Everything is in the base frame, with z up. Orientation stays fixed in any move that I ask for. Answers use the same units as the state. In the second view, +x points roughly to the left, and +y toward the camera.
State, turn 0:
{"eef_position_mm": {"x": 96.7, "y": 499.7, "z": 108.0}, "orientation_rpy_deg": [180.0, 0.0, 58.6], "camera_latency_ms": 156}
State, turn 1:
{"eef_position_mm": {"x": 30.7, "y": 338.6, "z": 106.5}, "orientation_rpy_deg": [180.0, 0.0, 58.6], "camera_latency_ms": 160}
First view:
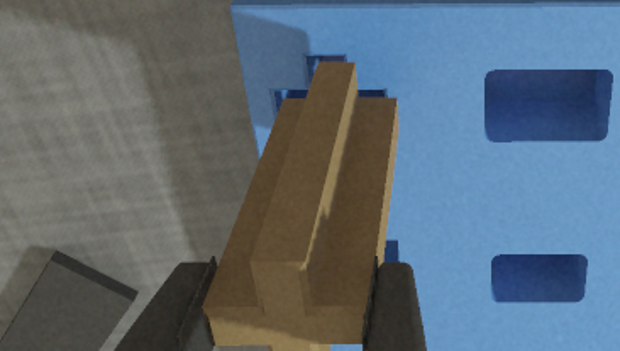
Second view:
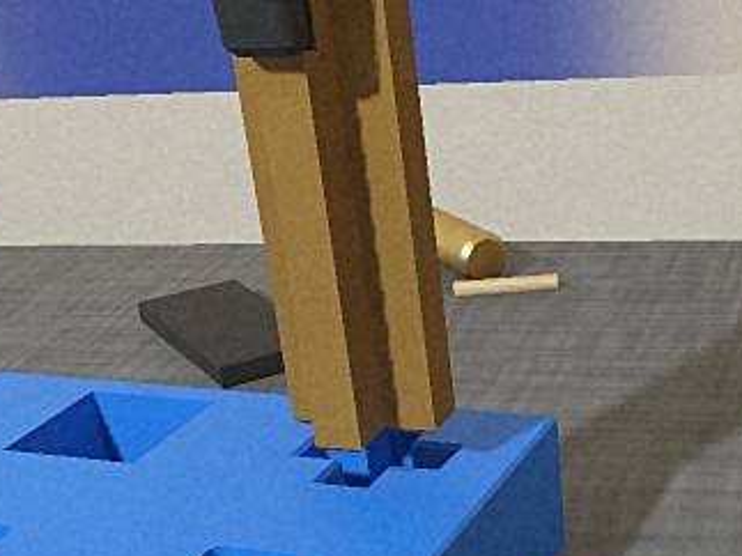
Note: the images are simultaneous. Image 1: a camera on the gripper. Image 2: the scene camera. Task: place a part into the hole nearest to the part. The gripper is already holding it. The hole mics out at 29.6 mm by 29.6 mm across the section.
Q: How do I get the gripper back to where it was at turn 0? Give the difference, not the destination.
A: {"x": 66.0, "y": 161.1, "z": 1.5}
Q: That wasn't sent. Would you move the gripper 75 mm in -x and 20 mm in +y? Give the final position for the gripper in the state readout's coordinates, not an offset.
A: {"x": -44.3, "y": 358.6, "z": 106.5}
